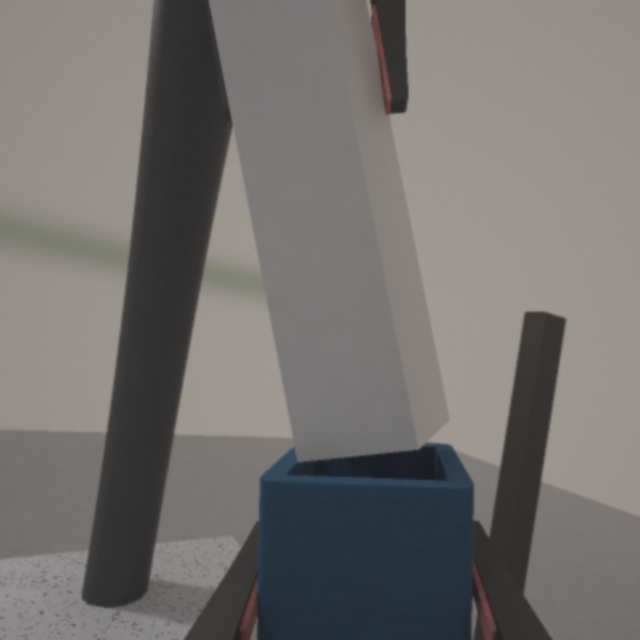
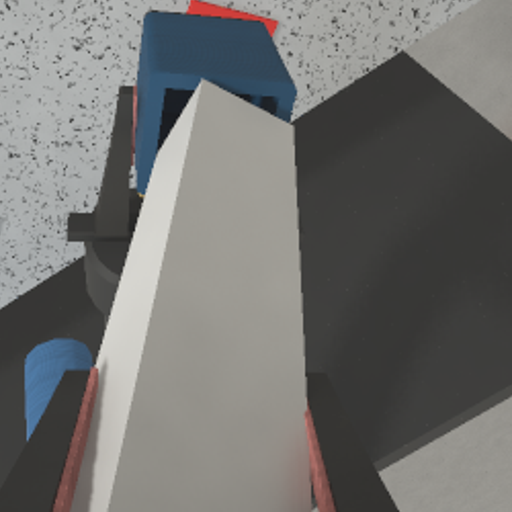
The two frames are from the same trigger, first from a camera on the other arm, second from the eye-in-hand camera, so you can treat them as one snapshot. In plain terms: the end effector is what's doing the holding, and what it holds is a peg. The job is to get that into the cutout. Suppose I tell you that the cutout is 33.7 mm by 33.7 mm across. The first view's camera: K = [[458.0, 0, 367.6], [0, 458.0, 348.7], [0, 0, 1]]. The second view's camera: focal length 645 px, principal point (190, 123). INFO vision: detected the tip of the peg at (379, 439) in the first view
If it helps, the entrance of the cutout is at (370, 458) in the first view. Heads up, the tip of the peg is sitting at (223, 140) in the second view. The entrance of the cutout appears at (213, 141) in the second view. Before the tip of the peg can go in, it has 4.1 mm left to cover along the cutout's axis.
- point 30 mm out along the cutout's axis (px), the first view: (372, 334)
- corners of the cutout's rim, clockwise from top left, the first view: (314, 443), (435, 446), (449, 480), (285, 475)
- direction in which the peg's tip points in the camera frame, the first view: [0.19, 0.98, -0.02]
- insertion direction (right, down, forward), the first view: [-0.02, 1.00, 0.00]
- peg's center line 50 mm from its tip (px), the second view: (208, 255)
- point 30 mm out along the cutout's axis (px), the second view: (228, 204)
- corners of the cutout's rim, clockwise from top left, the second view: (165, 87), (279, 97), (257, 188), (152, 183)
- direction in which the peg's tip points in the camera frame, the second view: [0.11, -0.50, 0.86]
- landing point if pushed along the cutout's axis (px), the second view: (221, 133)
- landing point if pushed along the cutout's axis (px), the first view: (378, 456)

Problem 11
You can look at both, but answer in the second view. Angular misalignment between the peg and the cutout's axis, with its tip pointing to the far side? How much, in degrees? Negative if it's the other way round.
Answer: 4

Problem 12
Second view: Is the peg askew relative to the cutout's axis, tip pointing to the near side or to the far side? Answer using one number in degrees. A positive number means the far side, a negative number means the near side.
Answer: 4

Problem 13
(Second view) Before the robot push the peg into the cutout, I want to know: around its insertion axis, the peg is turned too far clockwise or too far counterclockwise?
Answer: Too far clockwise

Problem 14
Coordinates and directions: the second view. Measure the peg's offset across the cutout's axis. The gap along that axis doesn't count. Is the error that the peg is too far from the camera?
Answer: No

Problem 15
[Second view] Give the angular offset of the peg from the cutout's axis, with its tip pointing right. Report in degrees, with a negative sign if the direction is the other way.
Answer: 11

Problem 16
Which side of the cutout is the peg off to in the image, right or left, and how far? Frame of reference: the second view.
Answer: Right, 2.8 mm

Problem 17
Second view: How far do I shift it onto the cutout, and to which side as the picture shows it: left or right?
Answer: 2.8 mm to the left

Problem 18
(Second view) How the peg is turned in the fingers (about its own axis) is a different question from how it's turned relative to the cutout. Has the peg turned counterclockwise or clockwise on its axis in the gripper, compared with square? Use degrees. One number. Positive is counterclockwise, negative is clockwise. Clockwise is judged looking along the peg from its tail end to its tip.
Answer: -27
